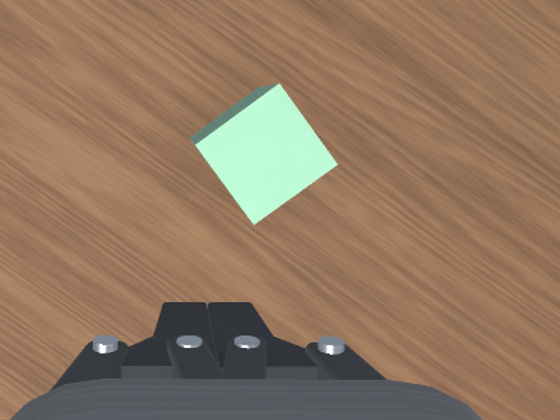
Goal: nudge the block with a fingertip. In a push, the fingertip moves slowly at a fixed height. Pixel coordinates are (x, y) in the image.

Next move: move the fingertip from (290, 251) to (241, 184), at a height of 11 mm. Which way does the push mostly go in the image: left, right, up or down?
up

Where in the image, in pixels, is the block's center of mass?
(256, 149)

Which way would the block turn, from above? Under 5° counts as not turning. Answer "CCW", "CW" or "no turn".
CW
